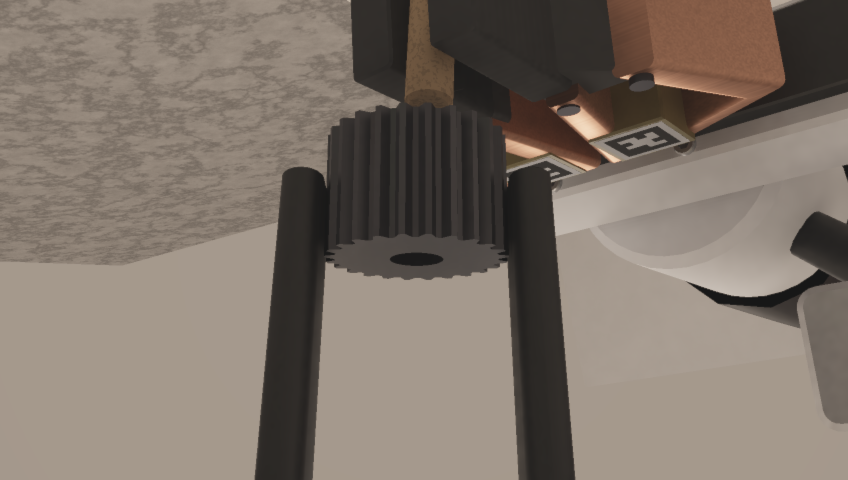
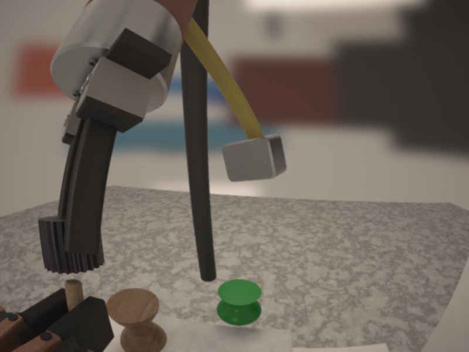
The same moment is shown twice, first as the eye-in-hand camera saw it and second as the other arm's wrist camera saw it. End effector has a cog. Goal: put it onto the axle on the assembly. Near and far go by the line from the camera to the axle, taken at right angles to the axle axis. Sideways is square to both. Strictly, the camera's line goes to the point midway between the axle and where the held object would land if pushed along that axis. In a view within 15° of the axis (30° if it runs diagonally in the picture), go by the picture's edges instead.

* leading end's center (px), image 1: [416, 140]
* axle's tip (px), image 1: [428, 106]
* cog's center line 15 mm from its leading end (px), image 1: [416, 229]
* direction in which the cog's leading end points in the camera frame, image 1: [0.00, -0.96, 0.27]
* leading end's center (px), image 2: [74, 263]
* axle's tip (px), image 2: [72, 281]
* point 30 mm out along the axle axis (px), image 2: [70, 211]
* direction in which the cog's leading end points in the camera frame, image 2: [0.05, 1.00, -0.06]
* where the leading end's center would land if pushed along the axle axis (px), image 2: [75, 280]
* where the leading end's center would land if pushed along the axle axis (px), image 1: [418, 100]
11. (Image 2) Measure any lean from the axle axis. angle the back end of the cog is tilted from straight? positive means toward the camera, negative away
+3.2°
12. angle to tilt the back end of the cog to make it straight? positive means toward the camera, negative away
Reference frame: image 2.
-3.2°
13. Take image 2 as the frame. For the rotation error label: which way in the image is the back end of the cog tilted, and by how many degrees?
Left, 6.2°
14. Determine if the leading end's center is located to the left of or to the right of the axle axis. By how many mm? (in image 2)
right, 1 mm
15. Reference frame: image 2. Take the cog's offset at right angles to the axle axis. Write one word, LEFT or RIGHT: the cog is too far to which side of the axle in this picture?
RIGHT
